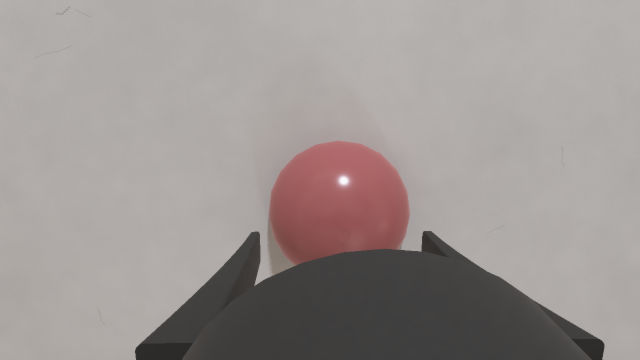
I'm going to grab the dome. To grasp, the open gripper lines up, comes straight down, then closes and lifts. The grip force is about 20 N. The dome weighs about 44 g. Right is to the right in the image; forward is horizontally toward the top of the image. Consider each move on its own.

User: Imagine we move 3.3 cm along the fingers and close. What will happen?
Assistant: It slips out of the fingers as they lift.

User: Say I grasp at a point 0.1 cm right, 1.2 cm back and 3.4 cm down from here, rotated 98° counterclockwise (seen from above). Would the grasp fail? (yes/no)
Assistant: yes

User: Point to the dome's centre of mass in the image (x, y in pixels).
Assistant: (340, 218)
